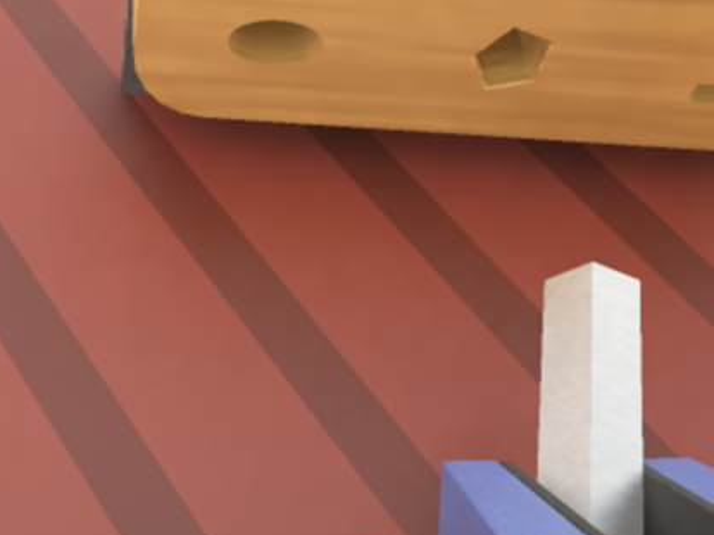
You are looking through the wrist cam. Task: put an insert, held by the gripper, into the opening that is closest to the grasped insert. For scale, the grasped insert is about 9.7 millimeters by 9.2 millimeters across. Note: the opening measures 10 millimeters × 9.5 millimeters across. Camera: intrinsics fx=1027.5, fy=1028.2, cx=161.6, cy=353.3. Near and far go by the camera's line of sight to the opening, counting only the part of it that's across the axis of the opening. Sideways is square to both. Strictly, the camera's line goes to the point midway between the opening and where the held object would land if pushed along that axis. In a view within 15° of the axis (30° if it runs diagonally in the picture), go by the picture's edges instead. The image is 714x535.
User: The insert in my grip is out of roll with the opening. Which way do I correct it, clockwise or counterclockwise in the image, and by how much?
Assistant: Clockwise, by 4.5°.
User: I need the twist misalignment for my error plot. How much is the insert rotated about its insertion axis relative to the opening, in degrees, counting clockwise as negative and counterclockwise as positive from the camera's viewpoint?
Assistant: 4.5°
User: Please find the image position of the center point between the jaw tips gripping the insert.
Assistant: (563, 524)
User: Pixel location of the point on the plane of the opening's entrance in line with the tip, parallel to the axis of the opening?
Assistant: (518, 58)
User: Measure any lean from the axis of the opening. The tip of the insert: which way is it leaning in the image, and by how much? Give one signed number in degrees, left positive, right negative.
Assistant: -13.7°
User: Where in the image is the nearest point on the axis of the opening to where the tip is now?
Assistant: (582, 290)
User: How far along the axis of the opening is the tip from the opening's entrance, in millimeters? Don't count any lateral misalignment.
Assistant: 39 mm
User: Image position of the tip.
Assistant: (590, 288)
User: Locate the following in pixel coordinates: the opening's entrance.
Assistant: (511, 60)
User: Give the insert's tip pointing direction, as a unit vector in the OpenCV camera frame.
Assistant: [0.21, -0.86, 0.47]
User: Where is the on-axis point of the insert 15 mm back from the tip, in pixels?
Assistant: (589, 406)
